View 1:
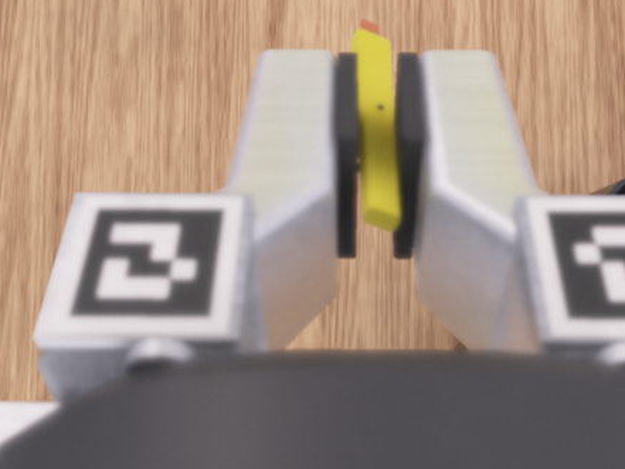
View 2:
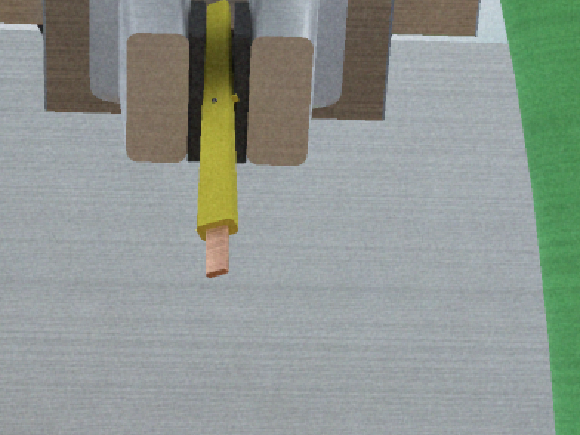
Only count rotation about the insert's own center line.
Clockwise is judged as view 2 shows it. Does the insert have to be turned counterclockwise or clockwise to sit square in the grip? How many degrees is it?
clockwise, 23°
